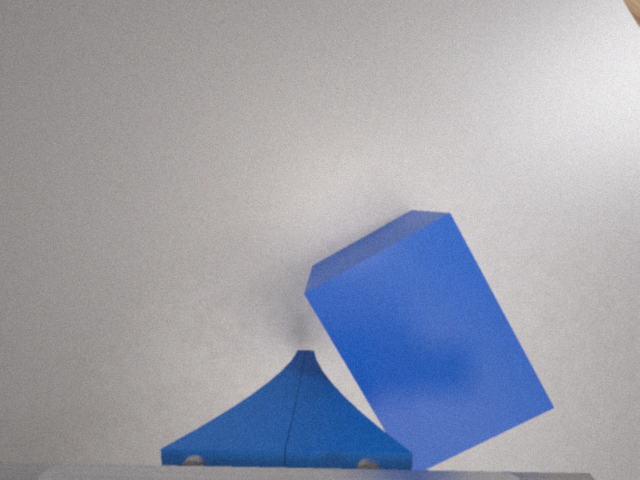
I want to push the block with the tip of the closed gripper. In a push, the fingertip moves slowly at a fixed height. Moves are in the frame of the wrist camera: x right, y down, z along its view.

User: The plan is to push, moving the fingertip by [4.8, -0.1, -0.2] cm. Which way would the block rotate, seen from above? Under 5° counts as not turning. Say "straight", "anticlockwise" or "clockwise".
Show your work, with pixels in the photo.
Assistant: The push goes from [306, 366] to [429, 364].
In the photo, it goes mostly right.
The center of mass is at [411, 324]. Projected to the push's height, it's at [404, 313].
The push's line passes below the center of mass.
Pushing right, below the center of mass, turns it counterclockwise.
Answer: anticlockwise

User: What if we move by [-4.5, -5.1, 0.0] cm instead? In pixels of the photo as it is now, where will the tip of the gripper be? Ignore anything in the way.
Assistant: [192, 238]
